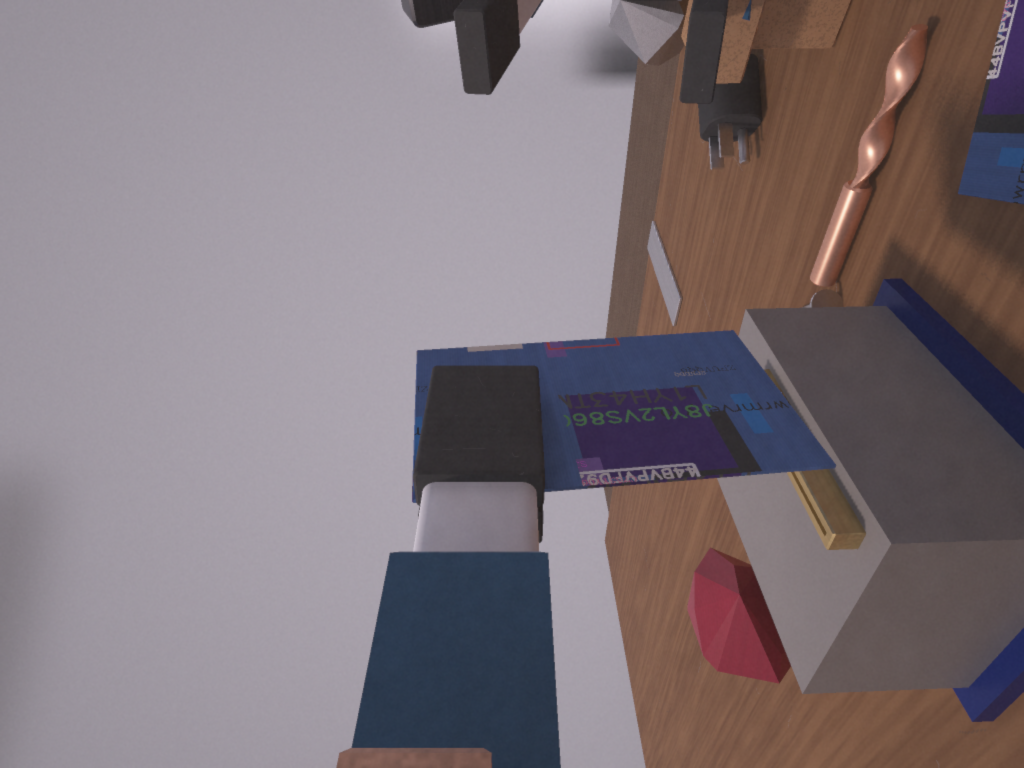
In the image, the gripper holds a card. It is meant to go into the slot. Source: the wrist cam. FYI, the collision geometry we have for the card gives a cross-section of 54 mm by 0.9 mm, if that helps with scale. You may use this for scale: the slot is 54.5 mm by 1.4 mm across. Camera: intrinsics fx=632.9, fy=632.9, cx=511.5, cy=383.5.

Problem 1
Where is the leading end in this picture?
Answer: (777, 389)
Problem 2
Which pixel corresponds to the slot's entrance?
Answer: (779, 448)
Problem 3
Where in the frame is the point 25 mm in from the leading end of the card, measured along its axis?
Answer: (675, 396)
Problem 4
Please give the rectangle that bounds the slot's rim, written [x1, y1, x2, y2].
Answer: [745, 381, 824, 533]
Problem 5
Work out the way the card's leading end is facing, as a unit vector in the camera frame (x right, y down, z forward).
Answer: [0.99, -0.07, 0.08]
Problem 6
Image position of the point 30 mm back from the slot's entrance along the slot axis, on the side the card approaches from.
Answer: (662, 451)
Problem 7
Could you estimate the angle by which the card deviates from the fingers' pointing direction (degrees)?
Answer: 84
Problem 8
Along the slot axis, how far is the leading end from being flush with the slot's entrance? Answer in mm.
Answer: 4.4 mm
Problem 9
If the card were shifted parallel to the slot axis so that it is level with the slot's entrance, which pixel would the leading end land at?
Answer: (796, 388)
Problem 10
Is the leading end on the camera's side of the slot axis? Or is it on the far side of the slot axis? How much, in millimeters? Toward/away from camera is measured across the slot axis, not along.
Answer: 10.3 mm to the camera's side
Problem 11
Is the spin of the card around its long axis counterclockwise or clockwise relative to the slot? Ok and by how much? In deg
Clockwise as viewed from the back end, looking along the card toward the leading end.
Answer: 3° counterclockwise
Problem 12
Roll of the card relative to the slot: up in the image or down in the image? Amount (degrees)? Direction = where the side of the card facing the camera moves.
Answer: 3° up
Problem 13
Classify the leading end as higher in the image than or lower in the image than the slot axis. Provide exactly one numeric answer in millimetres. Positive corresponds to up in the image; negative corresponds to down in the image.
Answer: 14.4
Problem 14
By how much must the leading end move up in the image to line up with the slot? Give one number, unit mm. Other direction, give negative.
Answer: -14.4
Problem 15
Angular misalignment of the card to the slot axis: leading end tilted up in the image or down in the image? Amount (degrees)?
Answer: 3° up
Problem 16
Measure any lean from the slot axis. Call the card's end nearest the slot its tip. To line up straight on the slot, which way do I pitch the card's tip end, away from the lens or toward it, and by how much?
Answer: Toward the lens, 3°
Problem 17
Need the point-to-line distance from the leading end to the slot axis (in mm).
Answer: 17.7
